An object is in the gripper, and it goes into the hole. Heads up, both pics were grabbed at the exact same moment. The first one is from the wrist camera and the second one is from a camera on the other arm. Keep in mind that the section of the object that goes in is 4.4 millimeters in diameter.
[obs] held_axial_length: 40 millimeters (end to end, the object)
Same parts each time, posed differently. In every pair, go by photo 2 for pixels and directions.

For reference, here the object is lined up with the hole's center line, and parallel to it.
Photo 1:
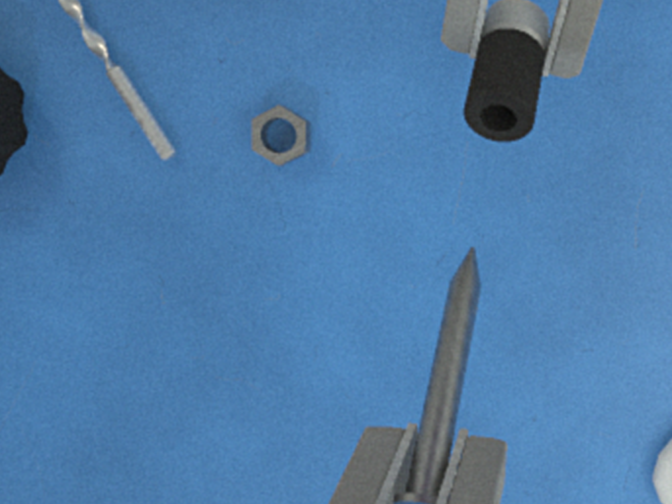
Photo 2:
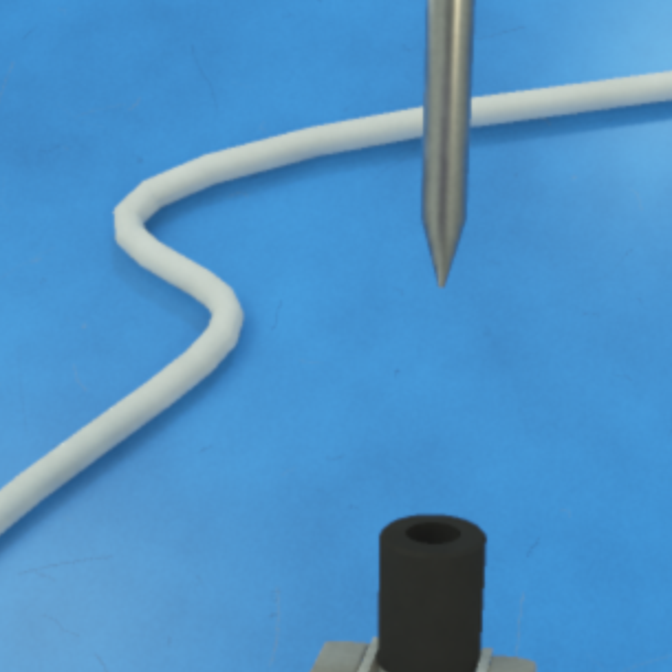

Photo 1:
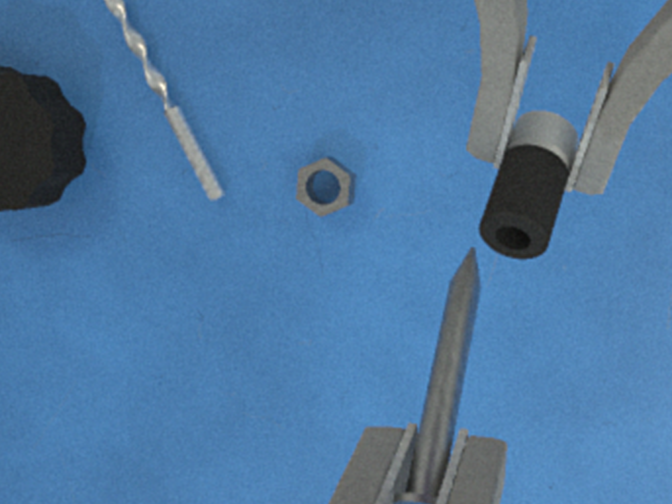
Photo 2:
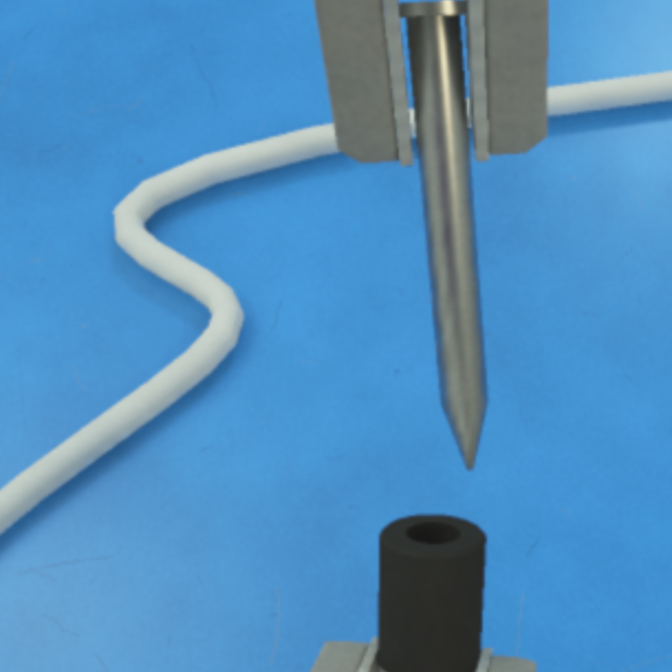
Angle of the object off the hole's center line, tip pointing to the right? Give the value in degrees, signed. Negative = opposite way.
+7
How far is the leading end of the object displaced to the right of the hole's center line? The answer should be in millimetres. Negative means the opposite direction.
+3
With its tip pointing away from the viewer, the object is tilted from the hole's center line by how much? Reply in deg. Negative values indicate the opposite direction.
+1
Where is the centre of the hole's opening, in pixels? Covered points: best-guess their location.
(433, 532)
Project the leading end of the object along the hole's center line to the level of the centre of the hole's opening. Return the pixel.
(465, 576)

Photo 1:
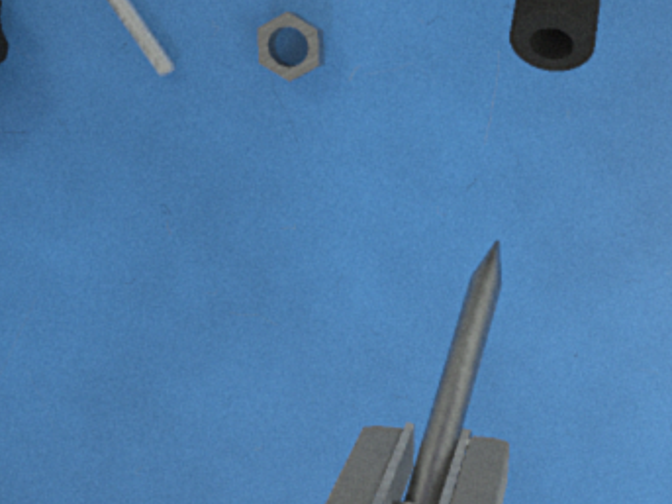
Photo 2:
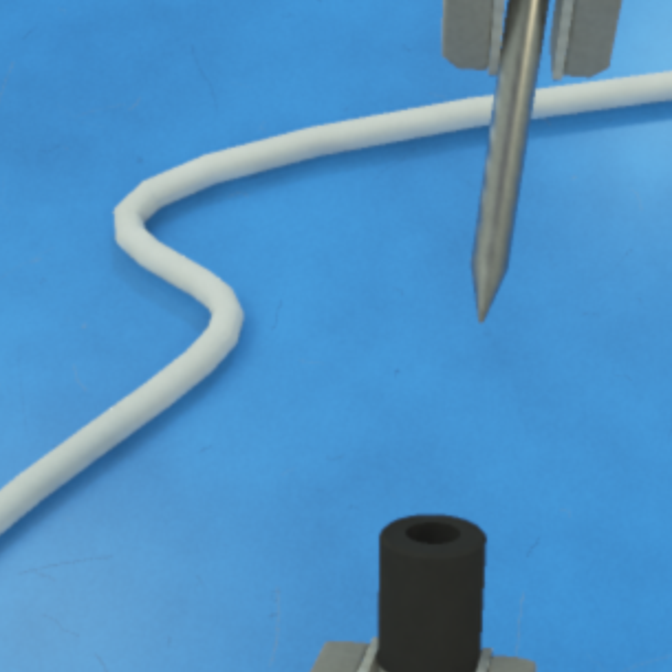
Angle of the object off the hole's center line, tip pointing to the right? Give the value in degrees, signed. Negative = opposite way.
-6
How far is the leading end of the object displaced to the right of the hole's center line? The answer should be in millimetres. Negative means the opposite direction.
+4
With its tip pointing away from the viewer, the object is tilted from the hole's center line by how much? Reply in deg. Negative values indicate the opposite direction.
+1
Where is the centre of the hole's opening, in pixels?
(433, 532)
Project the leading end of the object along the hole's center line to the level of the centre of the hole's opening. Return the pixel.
(474, 468)
